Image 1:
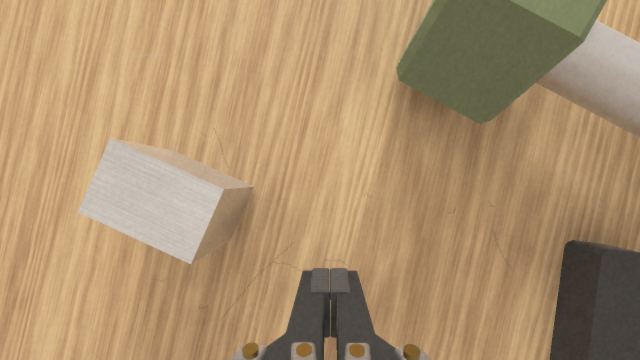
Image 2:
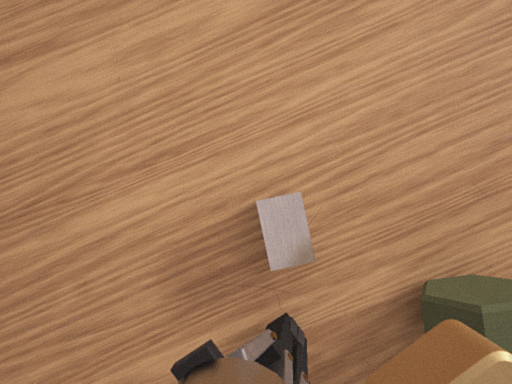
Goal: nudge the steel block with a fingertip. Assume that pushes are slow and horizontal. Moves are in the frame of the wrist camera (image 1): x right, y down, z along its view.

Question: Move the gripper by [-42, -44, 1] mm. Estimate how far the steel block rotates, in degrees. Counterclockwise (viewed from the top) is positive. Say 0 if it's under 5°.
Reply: 15

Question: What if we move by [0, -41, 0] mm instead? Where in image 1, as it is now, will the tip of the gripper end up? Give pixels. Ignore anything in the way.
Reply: [329, 198]

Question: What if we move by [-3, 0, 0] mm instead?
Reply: [322, 288]

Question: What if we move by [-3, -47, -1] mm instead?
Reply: [323, 186]
